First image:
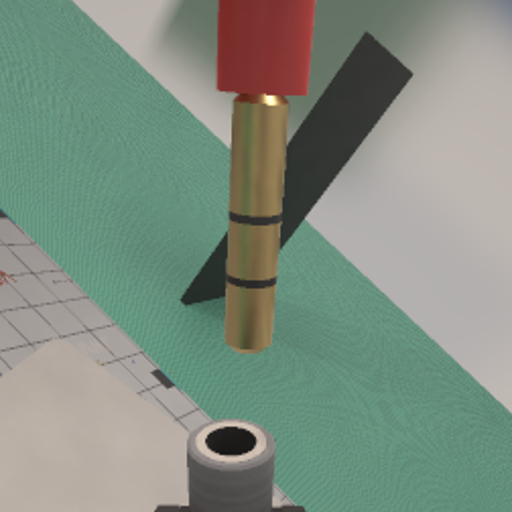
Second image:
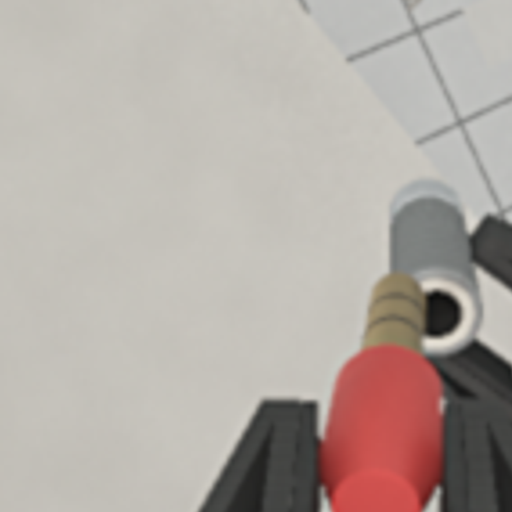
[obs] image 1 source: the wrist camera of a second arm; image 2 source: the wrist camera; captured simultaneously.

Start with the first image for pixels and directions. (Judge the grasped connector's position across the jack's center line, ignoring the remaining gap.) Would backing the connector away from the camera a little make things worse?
Yes
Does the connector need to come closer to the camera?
Yes.
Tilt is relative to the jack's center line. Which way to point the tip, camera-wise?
Away from the camera.
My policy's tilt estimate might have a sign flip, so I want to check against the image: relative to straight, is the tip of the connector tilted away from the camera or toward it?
The tip is tilted toward the camera.
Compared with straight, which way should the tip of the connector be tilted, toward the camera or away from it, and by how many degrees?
Away from the camera, 4°
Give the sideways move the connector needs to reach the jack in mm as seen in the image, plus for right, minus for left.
-2.0 mm
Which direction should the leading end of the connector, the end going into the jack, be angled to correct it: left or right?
right
